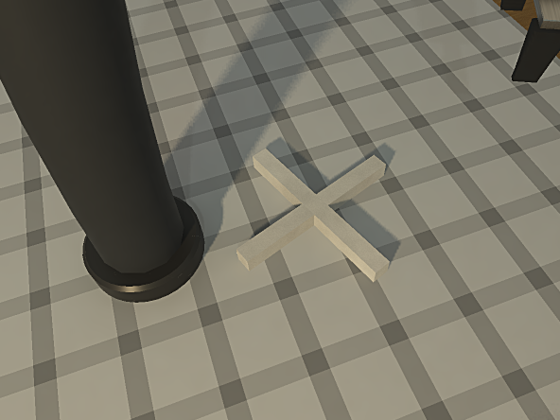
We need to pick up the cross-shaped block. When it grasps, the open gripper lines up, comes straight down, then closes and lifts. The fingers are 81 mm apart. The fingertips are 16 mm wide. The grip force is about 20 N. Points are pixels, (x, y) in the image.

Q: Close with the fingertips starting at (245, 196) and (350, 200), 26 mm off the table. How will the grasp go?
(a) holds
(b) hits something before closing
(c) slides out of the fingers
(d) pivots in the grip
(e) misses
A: e
